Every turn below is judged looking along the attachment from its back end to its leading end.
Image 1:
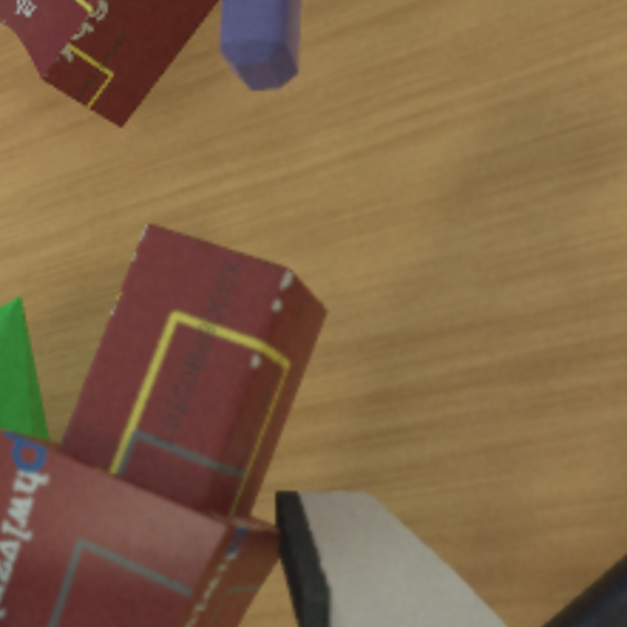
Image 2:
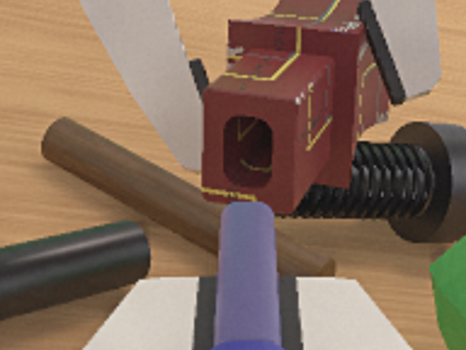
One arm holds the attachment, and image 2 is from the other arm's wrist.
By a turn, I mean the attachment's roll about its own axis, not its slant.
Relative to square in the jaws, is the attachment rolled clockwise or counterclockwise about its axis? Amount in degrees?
Counterclockwise, 21°
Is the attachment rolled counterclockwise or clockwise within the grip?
Counterclockwise
